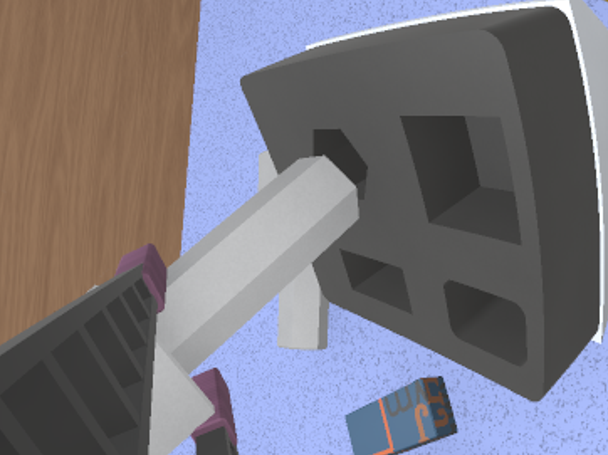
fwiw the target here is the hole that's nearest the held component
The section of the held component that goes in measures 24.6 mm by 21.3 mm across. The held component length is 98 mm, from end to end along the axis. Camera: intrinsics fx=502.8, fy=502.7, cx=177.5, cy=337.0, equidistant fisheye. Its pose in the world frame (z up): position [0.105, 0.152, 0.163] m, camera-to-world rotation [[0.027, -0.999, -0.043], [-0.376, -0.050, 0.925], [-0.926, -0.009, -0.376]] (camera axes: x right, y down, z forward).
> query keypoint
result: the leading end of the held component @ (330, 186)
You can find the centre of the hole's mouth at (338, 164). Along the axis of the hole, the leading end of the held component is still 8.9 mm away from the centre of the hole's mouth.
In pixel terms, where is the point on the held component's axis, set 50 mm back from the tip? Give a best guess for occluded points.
(205, 296)

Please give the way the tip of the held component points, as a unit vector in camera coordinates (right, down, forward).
[0.74, -0.66, 0.12]

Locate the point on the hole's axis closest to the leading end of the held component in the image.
(317, 175)

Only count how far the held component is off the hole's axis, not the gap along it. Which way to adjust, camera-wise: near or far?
Far.

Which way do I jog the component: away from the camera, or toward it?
away

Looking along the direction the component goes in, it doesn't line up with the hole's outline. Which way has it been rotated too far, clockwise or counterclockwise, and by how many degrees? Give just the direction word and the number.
counterclockwise 5

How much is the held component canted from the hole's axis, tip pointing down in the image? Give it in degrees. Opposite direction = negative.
-9

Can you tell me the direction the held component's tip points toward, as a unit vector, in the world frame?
[0.67, -0.14, -0.73]

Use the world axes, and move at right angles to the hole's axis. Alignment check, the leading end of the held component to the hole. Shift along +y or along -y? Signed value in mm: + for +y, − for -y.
+4.2

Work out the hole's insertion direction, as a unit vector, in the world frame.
[0.55, -0.16, -0.82]

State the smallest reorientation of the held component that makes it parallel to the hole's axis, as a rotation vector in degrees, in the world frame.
[0, 9, -2]

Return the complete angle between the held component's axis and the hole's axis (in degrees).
9°
